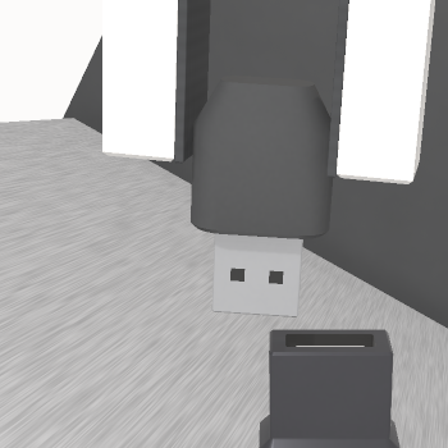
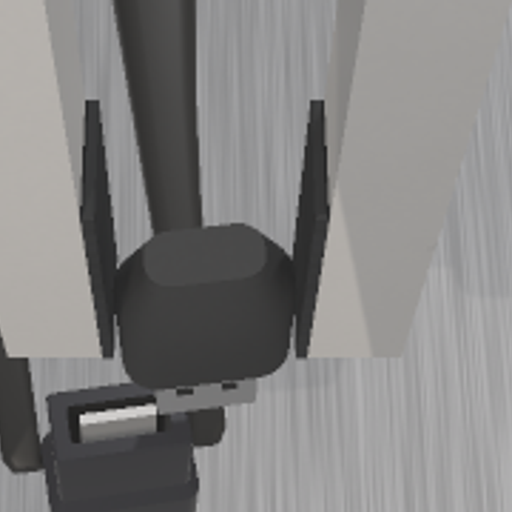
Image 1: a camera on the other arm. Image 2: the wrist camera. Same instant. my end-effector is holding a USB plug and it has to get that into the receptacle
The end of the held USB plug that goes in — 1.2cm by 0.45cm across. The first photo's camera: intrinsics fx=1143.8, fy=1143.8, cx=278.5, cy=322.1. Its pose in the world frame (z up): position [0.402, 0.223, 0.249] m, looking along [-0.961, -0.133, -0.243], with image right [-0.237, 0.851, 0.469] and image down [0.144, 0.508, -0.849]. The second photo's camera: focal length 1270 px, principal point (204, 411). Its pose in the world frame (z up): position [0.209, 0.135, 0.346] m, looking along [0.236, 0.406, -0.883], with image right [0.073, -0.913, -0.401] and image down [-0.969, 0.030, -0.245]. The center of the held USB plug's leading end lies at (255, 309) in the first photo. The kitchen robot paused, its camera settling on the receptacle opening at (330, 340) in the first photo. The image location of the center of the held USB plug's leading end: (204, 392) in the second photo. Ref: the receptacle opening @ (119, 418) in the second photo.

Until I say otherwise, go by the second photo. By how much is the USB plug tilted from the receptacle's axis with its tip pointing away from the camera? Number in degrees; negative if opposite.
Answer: +1
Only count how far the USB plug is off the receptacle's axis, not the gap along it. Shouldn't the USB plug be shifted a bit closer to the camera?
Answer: Yes
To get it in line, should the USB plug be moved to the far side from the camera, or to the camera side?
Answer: To the camera side, 2.0 mm.
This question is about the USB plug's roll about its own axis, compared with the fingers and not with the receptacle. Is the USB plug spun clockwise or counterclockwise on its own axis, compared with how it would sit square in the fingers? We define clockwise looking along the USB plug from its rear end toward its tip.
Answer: Counterclockwise
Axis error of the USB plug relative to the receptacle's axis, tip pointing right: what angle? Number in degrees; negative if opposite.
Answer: +3
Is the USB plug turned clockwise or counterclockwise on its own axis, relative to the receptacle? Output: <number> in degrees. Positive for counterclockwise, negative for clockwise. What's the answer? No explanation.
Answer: -2
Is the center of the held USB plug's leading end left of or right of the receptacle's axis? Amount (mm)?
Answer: Right, 10.3 mm
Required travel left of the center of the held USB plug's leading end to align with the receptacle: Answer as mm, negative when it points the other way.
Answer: +10.3
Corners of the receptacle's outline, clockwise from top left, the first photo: (285, 333), (373, 333), (376, 347), (285, 347)
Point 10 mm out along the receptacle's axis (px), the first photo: (331, 273)
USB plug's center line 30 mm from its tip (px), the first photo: (266, 95)
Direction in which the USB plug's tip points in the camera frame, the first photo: [-0.06, 0.94, 0.35]
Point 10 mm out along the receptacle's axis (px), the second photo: (118, 382)
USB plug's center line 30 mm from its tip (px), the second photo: (204, 264)
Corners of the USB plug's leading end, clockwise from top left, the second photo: (153, 382), (250, 369), (256, 403), (158, 415)
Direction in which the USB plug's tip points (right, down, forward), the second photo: [0.00, 0.41, 0.91]
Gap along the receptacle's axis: 4.5 mm
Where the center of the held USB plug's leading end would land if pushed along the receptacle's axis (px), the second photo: (202, 408)
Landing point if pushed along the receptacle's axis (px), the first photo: (255, 339)
